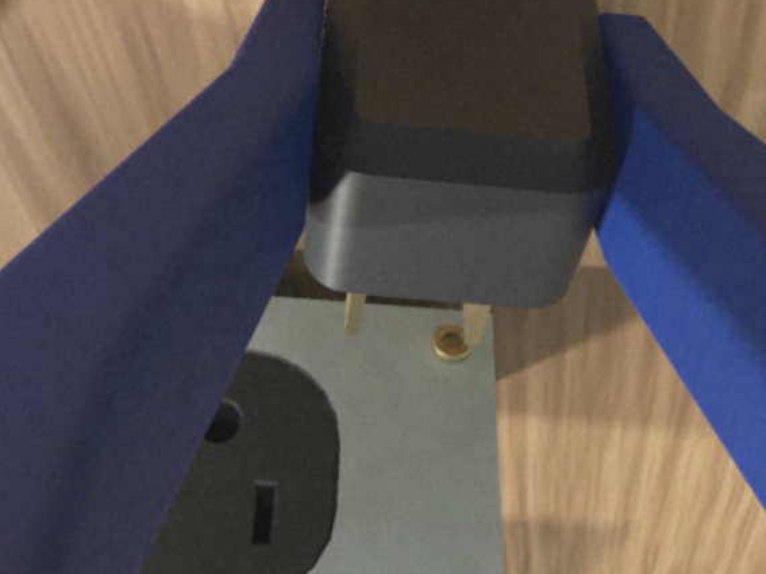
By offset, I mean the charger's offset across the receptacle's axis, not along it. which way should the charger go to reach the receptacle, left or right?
left
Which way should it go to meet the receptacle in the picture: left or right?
Left
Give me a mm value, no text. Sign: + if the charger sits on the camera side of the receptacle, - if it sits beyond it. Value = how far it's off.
-15.0
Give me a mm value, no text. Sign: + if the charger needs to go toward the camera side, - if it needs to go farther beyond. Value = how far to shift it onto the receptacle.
15.0
